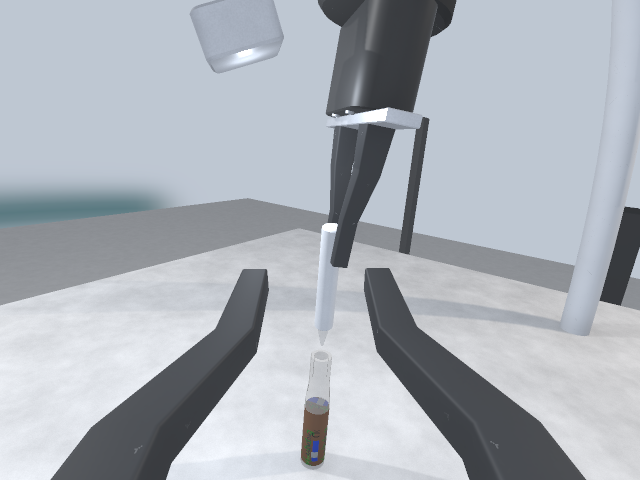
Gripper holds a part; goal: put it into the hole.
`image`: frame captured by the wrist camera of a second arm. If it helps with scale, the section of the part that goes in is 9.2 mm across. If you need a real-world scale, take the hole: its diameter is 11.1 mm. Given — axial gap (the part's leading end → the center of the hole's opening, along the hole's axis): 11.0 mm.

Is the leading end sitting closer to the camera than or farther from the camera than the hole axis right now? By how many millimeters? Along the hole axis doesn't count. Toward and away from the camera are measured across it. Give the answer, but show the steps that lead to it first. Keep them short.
Leading end at [321, 345], hole at [321, 355]
Gap along the axis ≈ 11.0 mm
Pushed straight in, it lands at [320, 358]
Its miss has a component of 2.7 px closer to the camera
Scale that way ≈ 0.76 px/mm
Offset = 2.7 / 0.76 = 3.6 mm
=> Closer, 3.6 mm

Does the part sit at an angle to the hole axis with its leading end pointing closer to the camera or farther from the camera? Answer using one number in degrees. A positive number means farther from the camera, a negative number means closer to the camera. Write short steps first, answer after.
If it were straight, the part would be seen about 58° from end-on
It's seen about 48° from end-on
Its top leans 58 - 48 = 10° closer to the camera, so its leading end points farther from the camera
=> 10

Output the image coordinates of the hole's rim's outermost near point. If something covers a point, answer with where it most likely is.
[321, 359]

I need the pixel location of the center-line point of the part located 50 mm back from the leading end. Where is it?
[326, 289]

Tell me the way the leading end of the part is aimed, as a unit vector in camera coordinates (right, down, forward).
[-0.07, 0.89, 0.44]

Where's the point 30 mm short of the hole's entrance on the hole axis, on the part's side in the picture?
[324, 320]

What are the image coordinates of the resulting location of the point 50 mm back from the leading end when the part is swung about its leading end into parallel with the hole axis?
[327, 283]

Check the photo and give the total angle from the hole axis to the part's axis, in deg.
11 degrees
